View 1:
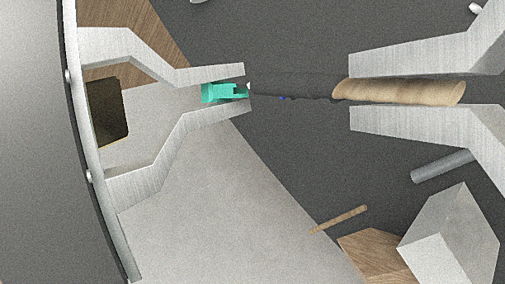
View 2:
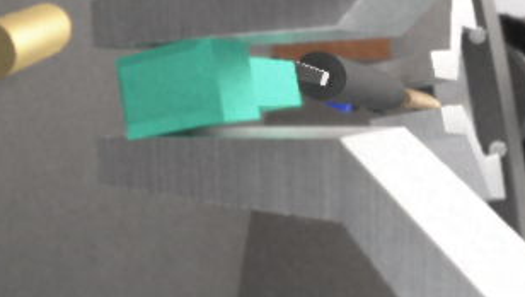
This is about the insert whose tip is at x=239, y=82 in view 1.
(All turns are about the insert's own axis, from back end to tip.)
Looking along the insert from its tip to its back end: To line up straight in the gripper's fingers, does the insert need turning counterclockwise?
yes

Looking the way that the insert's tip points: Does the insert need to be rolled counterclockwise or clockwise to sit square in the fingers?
clockwise

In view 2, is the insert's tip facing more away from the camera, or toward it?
toward

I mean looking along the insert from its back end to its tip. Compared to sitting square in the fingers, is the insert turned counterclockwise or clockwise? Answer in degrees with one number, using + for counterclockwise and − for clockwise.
30

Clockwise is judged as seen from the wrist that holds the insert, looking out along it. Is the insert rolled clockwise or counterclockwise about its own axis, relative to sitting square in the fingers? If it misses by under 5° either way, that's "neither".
counterclockwise
